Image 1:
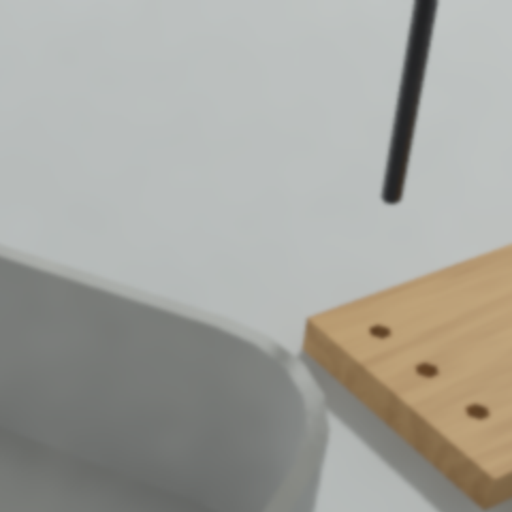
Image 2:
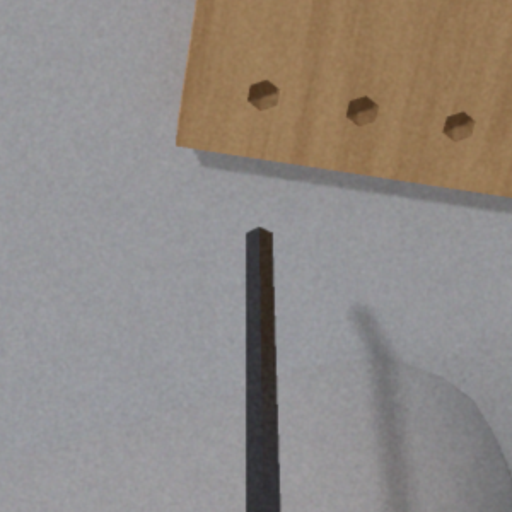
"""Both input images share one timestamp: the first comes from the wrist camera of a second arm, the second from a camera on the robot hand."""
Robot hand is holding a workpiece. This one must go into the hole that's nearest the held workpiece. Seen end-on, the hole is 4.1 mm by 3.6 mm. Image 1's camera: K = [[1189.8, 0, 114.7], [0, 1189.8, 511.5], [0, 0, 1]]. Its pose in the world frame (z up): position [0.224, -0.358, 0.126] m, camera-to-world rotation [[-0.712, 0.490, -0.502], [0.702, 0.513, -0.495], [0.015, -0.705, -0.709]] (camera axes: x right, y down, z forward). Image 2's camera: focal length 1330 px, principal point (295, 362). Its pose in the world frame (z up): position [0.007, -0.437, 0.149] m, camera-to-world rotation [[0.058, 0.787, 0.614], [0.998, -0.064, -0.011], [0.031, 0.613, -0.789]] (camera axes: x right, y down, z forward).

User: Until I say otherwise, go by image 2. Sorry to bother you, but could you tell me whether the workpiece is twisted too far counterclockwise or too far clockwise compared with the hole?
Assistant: Counterclockwise
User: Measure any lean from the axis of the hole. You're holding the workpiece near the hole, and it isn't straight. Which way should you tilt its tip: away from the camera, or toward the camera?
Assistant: away
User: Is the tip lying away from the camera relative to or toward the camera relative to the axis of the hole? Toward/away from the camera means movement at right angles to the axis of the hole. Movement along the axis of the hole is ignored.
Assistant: away
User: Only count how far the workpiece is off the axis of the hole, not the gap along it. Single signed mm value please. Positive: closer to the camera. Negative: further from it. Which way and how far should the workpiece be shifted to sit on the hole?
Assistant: 3.4
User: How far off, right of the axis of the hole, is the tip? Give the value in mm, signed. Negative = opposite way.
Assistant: -0.8
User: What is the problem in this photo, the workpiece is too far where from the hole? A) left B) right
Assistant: A
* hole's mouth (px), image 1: (380, 331)
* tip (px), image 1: (390, 200)
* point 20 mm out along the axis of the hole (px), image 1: (402, 227)
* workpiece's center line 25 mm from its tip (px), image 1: (419, 39)
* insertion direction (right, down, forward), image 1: [-0.01, 0.70, 0.71]
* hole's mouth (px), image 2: (263, 95)
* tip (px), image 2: (259, 238)
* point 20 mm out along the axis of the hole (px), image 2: (266, 181)
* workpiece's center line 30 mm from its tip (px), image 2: (262, 436)
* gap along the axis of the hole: 25.7 mm
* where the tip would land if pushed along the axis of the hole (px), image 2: (257, 121)
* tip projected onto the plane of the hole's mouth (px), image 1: (363, 337)
